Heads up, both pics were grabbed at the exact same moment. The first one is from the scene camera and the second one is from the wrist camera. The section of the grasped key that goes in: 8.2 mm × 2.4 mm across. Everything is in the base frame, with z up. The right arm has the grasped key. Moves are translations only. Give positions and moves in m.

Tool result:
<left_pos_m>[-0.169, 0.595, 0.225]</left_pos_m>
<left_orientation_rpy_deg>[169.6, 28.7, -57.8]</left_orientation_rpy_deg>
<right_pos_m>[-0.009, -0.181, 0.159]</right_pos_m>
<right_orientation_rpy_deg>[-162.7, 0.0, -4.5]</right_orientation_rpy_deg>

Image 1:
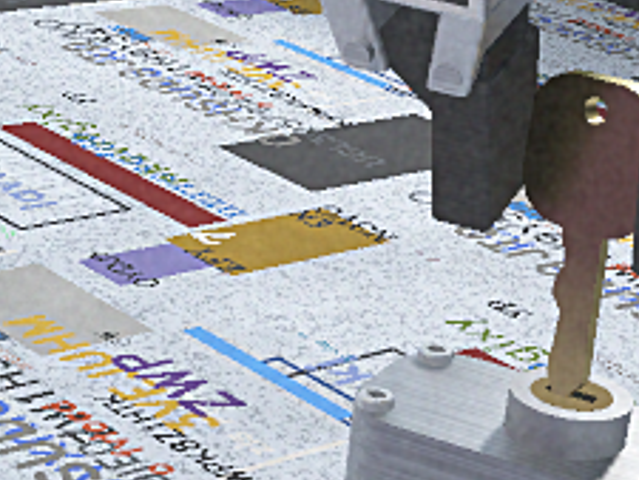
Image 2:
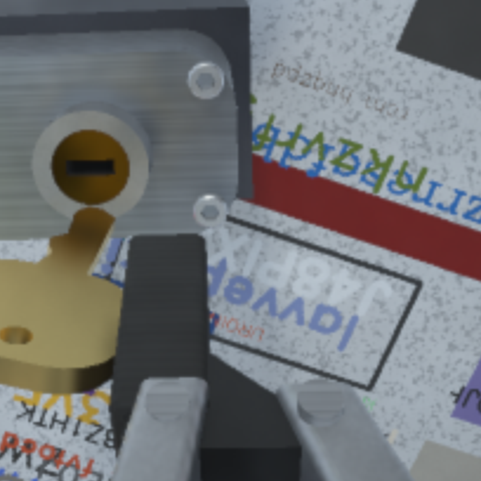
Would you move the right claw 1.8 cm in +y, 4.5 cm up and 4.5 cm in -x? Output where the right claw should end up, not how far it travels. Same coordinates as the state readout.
[-0.054, -0.163, 0.204]
